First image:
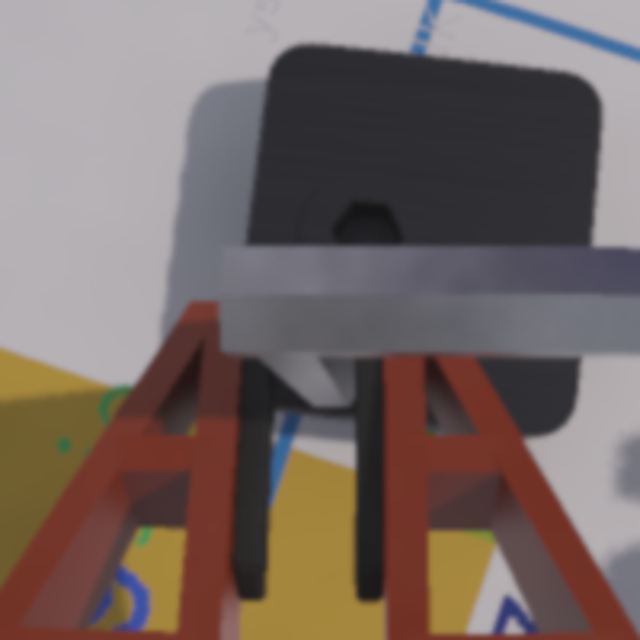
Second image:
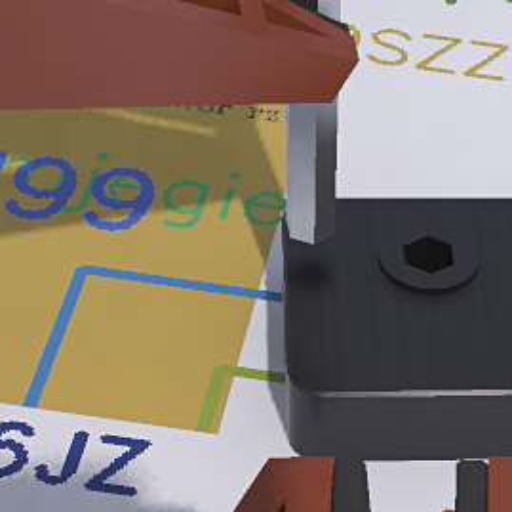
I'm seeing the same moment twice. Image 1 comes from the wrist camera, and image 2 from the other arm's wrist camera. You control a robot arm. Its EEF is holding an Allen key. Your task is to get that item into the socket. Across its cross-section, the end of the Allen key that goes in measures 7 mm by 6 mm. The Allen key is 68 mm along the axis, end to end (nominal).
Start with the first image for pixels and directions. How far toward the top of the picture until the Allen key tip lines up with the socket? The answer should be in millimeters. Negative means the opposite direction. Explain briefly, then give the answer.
Lower end at (332, 378), socket at (367, 232)
Gap along the axis ≈ 2.7 mm
Pushed straight in, it lands at (333, 380)
Its miss has a component of 147.3 px toward the bottom of the picture
Scale that way ≈ 9.32 px/mm
Offset = 147.3 / 9.32 = 15.8 mm
Final answer: +15.8

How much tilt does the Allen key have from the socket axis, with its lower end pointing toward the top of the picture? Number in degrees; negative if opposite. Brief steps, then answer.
Lower end at (332, 378)
50 mm back along its center line: (301, 328)
If it were straight, that would be at (311, 329)
The difference has a component of 1.4 px toward the top of the picture
At about 14.55 px/mm, that's 1.4 / 14.55 = 0.1 mm
Its top leans asin(0.1 / 50) = 0° that way
Final answer: 0

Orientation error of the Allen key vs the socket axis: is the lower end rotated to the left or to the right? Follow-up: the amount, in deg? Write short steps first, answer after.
Lower end at (332, 378)
50 mm back along its center line: (301, 328)
If it were straight, that would be at (311, 329)
The difference has a component of 9.7 px to the left
At about 14.61 px/mm, that's 9.7 / 14.61 = 0.7 mm
Its top leans asin(0.7 / 50) = 1° that way, so its lower end points to the right
Final answer: 1 deg right

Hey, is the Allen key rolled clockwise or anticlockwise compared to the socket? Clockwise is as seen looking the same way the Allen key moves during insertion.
anticlockwise

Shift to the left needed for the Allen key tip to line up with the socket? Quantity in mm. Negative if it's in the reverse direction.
-3.6

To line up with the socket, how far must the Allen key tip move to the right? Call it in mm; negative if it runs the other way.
+3.6
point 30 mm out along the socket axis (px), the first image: (365, 173)
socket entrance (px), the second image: (429, 253)
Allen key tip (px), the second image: (310, 229)
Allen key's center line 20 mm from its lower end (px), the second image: (311, 106)
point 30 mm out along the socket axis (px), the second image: (445, 69)
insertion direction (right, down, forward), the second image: [-0.08, 0.62, 0.78]
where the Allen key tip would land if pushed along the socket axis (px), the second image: (310, 244)

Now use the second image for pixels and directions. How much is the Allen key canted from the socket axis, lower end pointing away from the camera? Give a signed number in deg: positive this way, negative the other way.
-1
